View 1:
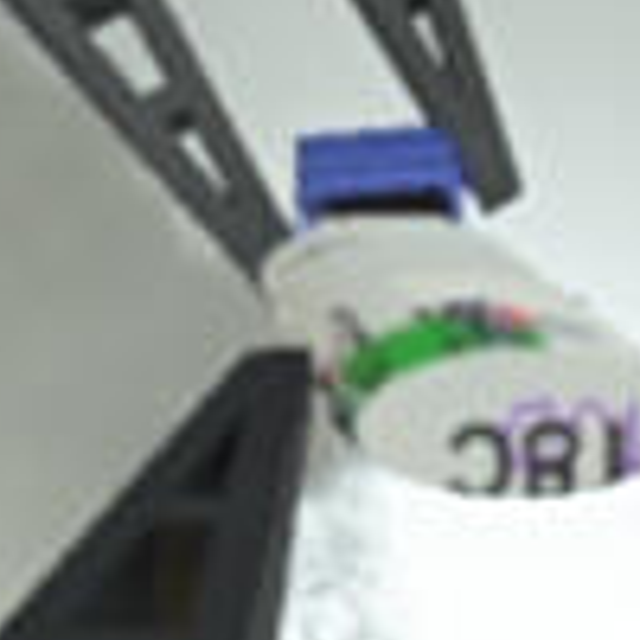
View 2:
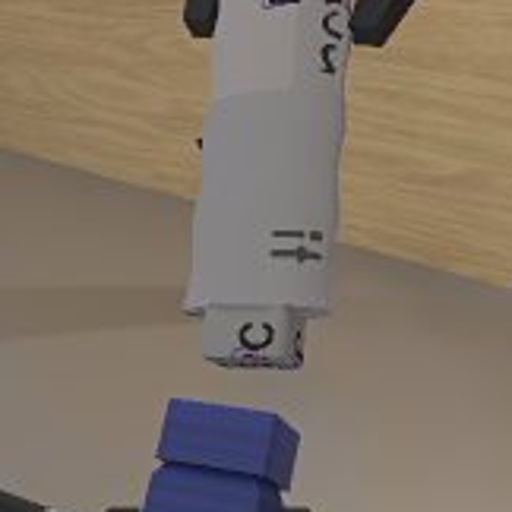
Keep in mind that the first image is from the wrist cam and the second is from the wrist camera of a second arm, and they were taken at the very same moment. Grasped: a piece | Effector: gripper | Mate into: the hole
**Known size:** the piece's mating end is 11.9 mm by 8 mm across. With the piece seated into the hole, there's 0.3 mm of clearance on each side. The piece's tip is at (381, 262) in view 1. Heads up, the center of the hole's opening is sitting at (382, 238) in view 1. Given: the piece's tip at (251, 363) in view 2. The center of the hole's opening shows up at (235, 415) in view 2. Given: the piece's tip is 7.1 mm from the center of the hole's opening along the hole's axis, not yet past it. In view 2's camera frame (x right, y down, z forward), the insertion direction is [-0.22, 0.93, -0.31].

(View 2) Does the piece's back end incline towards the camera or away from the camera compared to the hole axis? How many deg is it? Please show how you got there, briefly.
Tip at (251, 363)
50 mm back along its center line: (282, 14)
If it were straight, that would be at (323, 32)
The difference has a component of 12.6 px towards the camera
At about 3.74 px/mm, that's 12.6 / 3.74 = 3.4 mm
Its back end leans asin(3.4 / 50) = 4° that way, so its tip points away from the camera
Answer: Towards, 4°
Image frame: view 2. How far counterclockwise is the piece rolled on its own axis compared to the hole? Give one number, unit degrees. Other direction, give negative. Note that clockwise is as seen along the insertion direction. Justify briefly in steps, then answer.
Across its tip, its midline runs from (212, 362) to (291, 363)
Matched to the hole, that would run from (211, 362) to (293, 364)
So it's rolled about 5° clockwise
Answer: -5
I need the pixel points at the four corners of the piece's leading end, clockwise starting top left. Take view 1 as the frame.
(315, 218), (446, 217), (445, 306), (314, 308)
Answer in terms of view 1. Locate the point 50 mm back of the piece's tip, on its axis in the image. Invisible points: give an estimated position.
(483, 374)
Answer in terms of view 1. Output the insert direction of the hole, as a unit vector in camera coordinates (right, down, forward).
[-0.09, -0.09, 0.99]
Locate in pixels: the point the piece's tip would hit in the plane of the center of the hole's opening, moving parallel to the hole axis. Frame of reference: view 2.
(240, 416)
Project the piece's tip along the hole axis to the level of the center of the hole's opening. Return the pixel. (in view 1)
(377, 242)
